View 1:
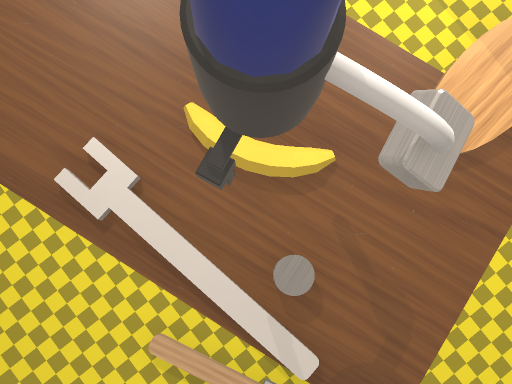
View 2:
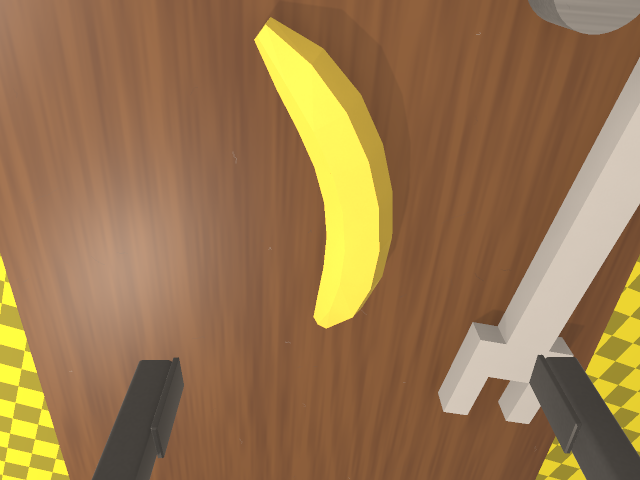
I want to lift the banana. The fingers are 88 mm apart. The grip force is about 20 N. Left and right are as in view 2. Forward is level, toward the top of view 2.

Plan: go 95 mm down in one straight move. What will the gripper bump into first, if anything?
Nothing
